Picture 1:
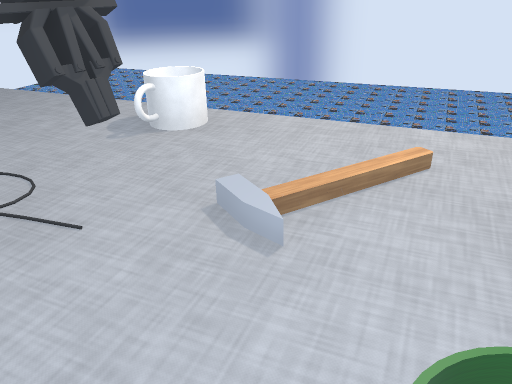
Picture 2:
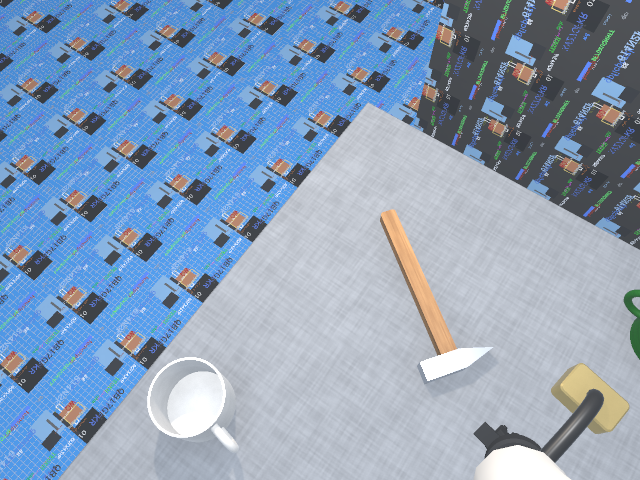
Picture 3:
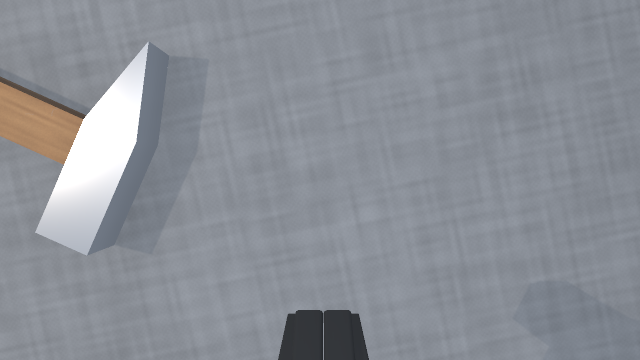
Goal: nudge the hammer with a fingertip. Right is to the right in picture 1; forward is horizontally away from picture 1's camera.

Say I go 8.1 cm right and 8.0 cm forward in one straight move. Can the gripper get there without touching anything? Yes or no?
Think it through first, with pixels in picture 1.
Path of the gripper's tip: [103, 120] to [227, 91]
Height above the table: 11.0 cm to 11.0 cm
Nothing is in the way.
Answer: Yes
